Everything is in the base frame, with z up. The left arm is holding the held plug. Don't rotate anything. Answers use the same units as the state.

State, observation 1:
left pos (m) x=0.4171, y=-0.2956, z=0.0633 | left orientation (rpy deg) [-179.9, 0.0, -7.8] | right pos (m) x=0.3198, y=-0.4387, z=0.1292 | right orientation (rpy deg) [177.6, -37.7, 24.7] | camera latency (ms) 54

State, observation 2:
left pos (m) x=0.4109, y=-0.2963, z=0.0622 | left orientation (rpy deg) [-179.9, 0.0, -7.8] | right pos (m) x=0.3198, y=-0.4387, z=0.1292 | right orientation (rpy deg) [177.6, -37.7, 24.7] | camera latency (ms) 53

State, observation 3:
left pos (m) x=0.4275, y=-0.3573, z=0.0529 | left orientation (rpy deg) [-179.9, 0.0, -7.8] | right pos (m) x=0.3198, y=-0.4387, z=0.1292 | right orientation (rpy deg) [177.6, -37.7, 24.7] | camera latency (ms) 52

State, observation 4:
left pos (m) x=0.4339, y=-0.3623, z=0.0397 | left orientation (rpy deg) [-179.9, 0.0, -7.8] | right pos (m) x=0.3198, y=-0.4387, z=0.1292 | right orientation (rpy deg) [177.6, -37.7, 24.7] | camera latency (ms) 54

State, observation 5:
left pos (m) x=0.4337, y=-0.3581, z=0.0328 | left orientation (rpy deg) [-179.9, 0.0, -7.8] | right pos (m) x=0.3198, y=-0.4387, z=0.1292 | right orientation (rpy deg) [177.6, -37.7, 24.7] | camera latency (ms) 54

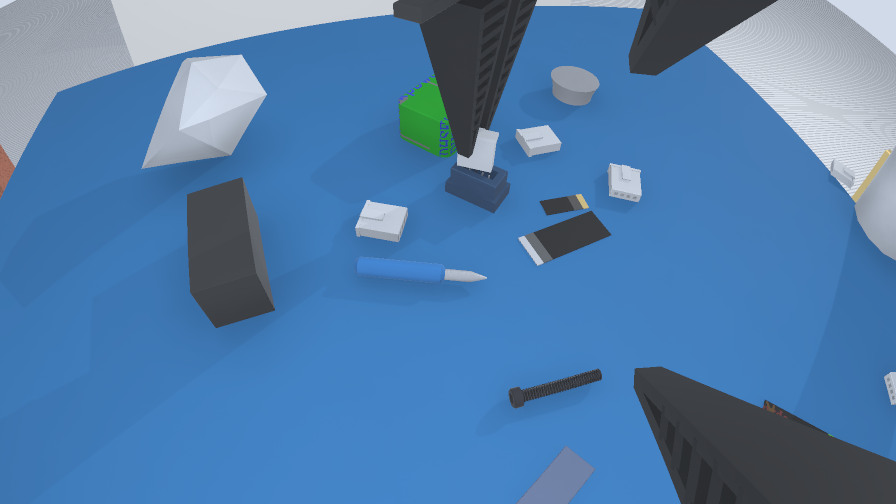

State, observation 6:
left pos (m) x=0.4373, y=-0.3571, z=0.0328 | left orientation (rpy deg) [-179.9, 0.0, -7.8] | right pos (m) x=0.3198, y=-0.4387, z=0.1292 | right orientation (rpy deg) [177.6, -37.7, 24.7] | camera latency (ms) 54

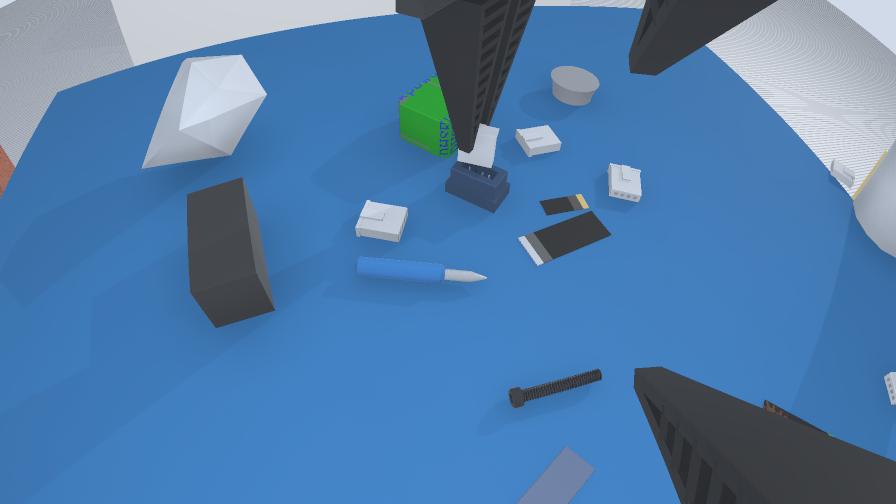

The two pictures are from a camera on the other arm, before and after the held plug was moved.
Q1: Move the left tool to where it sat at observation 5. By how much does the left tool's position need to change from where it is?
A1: x=-0.0036, y=-0.0010, z=0.0000
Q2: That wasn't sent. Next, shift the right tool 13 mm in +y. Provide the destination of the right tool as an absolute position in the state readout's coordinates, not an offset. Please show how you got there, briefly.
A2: Now at x=0.3198, y=-0.4387, z=0.1292
Move by x=0.0000, y=0.0130, z=0.0000
x: 0.3198 + 0.0000 = 0.3198
y: -0.4387 + 0.0130 = -0.4257
z: 0.1292 + 0.0000 = 0.1292
=> x=0.3198, y=-0.4257, z=0.1292
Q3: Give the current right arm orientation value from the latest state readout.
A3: [177.6, -37.7, 24.7]
